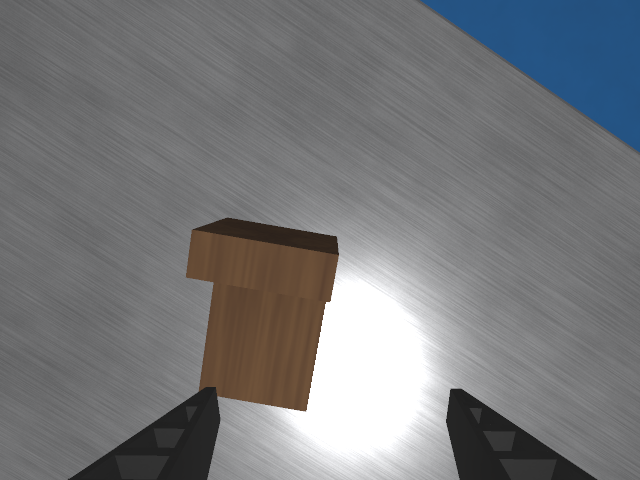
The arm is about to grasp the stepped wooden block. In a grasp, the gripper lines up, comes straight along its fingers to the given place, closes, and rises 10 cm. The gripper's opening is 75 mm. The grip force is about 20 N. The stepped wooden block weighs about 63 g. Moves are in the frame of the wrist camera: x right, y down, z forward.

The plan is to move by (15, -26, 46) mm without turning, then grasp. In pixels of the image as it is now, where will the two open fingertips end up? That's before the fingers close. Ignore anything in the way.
(278, 304) and (450, 304)

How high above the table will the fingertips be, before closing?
37 mm

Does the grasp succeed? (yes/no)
no
